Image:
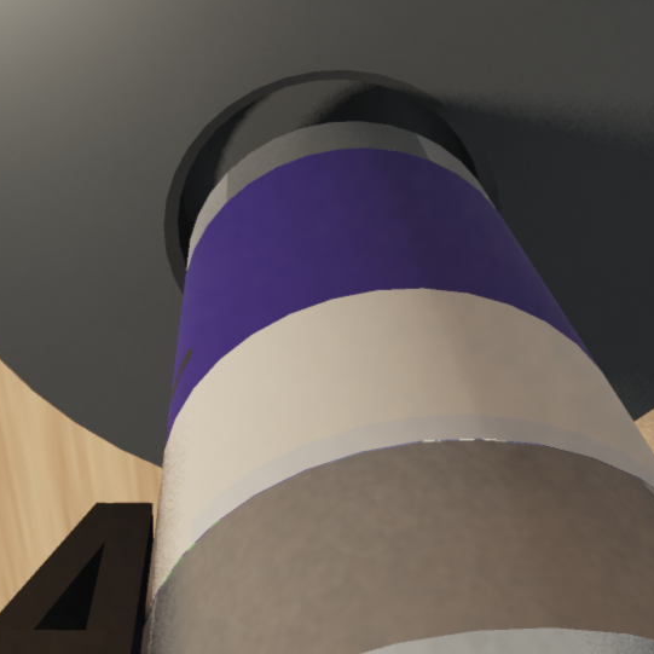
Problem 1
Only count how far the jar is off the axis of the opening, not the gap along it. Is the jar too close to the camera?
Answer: Yes.

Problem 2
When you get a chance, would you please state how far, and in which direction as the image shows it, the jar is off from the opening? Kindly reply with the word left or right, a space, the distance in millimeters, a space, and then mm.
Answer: right 0.6 mm
